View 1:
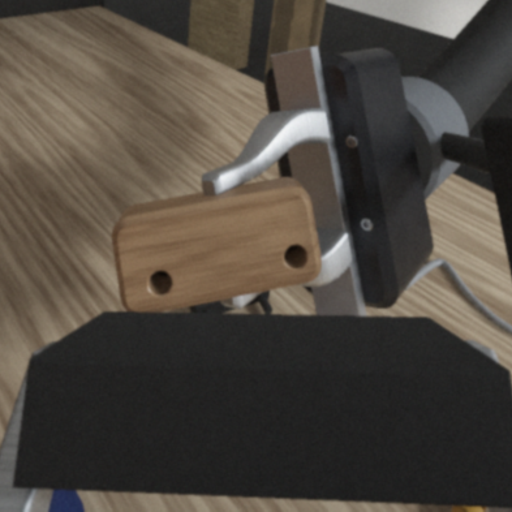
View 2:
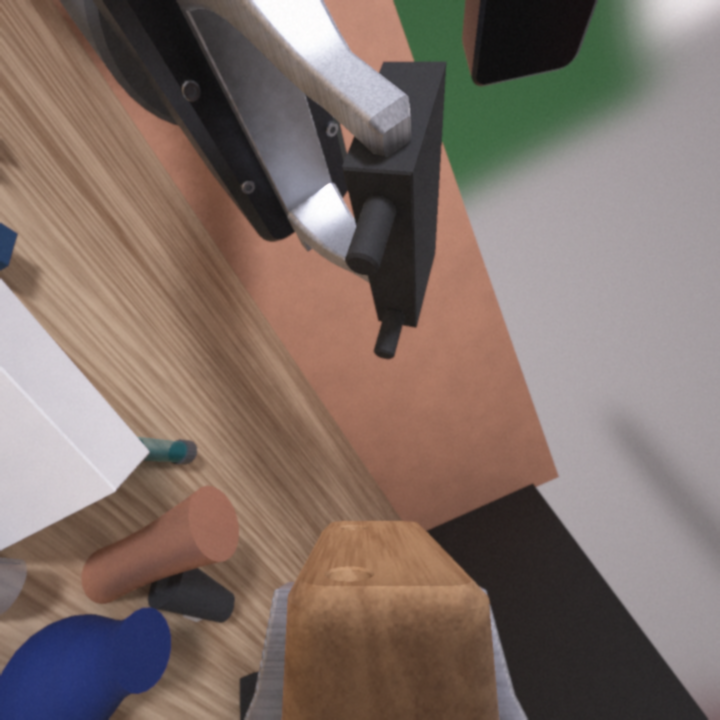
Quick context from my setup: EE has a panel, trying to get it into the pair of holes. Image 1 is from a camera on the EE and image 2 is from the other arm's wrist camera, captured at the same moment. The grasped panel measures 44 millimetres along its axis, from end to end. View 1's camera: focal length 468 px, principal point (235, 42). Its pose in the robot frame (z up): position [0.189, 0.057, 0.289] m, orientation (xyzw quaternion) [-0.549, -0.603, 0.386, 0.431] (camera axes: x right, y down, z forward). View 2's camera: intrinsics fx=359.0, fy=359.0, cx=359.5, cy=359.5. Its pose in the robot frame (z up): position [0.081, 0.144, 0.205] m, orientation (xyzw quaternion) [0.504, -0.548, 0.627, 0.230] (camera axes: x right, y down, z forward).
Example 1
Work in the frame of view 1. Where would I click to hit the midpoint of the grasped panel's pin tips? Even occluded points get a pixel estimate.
(264, 334)
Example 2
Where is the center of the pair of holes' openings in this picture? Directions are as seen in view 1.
(228, 270)
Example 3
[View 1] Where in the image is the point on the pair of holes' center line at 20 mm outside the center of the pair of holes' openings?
(230, 300)
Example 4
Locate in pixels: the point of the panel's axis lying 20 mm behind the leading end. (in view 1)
(263, 365)
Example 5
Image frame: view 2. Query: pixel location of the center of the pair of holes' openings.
(352, 544)
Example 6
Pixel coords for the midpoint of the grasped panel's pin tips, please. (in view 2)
(374, 321)
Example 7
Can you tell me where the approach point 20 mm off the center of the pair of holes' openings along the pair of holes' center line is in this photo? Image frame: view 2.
(352, 448)
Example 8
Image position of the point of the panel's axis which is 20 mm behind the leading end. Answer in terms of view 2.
(395, 251)
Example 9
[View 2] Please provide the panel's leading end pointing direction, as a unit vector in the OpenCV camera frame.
[-0.27, 0.91, -0.32]
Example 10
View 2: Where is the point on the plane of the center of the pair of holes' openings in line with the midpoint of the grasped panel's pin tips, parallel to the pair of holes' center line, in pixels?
(377, 552)
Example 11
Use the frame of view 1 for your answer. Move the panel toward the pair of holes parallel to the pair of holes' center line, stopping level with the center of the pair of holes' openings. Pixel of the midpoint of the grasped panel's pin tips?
(247, 249)
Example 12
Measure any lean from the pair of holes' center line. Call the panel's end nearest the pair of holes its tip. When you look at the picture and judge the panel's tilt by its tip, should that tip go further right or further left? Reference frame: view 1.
The tip should go further left.
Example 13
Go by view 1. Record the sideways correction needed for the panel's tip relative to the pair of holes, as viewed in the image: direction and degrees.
Left, 4°
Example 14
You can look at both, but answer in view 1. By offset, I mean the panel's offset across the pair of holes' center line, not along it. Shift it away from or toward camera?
Away
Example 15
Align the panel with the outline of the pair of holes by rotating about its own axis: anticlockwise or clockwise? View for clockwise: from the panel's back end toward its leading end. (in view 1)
Anticlockwise
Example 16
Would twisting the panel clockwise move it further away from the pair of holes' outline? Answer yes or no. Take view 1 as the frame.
Yes
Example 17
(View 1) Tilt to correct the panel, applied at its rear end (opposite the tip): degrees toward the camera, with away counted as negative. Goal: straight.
-16°
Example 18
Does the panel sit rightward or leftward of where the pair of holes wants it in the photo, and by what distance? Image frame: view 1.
Rightward, 6.6 mm
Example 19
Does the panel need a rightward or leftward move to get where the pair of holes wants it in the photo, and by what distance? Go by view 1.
Leftward, 6.6 mm
